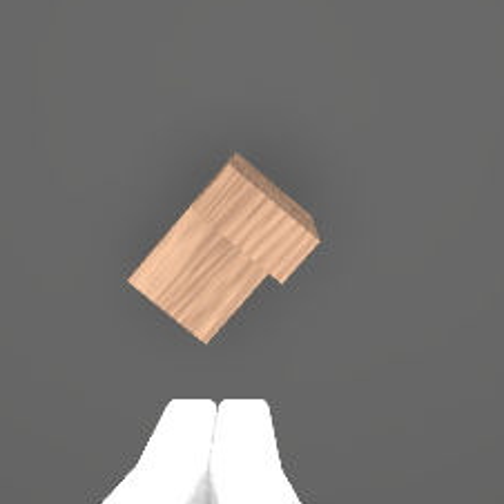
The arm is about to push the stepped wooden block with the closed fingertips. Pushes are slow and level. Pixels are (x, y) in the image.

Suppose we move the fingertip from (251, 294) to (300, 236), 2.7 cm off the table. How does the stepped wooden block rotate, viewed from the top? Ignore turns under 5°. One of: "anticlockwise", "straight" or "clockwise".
anticlockwise
